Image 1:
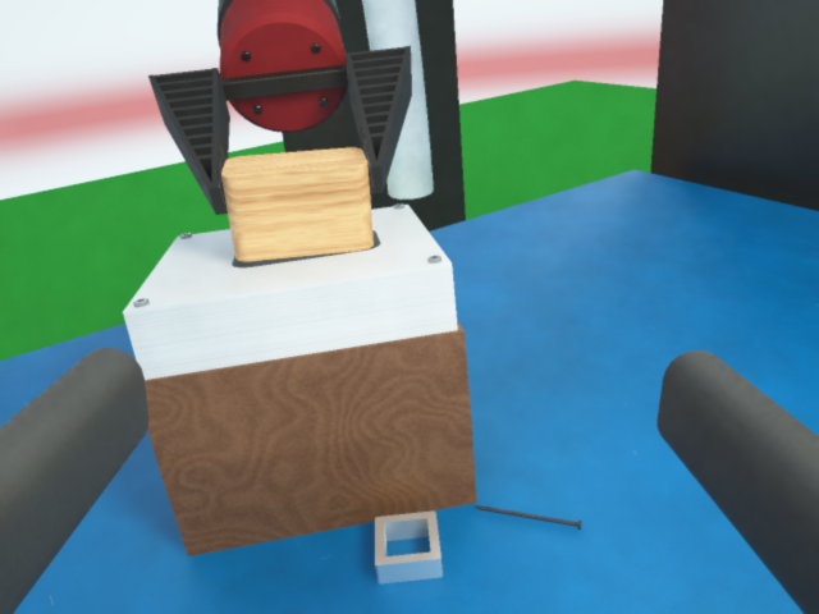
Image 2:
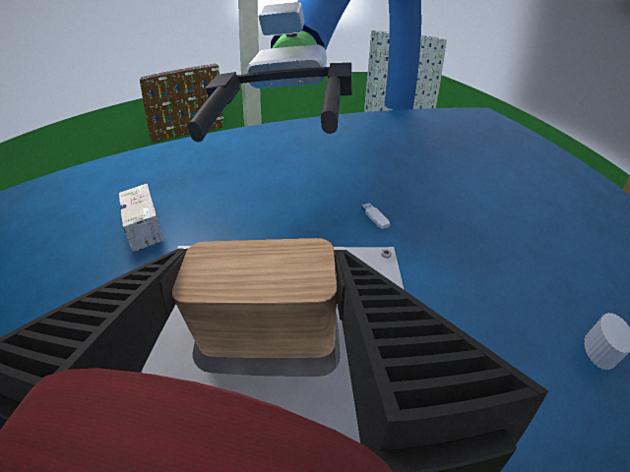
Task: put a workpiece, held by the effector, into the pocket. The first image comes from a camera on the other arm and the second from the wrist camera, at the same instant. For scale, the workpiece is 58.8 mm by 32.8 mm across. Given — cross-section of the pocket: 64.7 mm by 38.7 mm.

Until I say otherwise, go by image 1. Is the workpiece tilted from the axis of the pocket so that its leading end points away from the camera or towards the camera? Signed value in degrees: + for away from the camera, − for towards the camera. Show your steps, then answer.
If it were straight, the workpiece would be seen about 76° from end-on
It's seen about 69° from end-on
Its back end leans 76 - 69 = 7° towards the camera, so its leading end points away from the camera
Final answer: 7
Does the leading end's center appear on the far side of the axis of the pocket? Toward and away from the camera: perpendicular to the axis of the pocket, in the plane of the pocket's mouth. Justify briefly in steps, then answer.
Image 1: leading end at (305, 242), pocket at (307, 247)
Image 2: leading end at (266, 326), pocket at (265, 335)
Let g be the gap along the axis, d the offset away from image 1's camera, and s the offset to the right in image 1
s ≈ -0.5 mm
In image 1 it looks 2.2 mm out along the axis: 0.97 g + 0.25 d = 2.2
In image 2 it looks 3.9 mm out along the axis: 0.47 g - 0.87 d + 0.18 s = 3.9
Solving: g = 3.0 mm, d = -3.0 mm
Final answer: No
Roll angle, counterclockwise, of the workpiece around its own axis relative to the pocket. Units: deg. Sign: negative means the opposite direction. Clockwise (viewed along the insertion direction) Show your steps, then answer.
Across its leading end, its midline runs from (237, 248) to (371, 236)
Matched to the pocket, that would run from (237, 248) to (371, 236)
So it's rolled about 0°
Final answer: 0
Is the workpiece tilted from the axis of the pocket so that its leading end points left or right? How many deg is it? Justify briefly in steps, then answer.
Leading end at (305, 242)
30 mm back along its center line: (296, 175)
If it were straight, that would be at (293, 174)
The difference has a component of 3.2 px right
At about 2.39 px/mm, that's 3.2 / 2.39 = 1.3 mm
Its back end leans asin(1.3 / 30) = 2° that way, so its leading end points left
Final answer: Left, 2°
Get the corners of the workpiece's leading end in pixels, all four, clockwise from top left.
(239, 235), (367, 224), (375, 249), (234, 263)
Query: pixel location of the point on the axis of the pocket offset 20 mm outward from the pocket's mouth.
(299, 203)
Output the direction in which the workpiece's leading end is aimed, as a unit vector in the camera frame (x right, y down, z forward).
[0.04, 0.89, 0.45]
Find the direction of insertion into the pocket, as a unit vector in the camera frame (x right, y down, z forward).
[0.11, 0.93, 0.36]
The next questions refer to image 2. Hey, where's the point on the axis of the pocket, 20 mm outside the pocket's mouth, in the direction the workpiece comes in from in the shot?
(261, 312)
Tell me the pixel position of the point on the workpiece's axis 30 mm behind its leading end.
(256, 280)
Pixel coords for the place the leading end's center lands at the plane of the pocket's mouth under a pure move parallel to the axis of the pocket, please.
(267, 329)
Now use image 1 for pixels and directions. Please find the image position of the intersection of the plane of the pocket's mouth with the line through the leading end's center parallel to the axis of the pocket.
(306, 249)
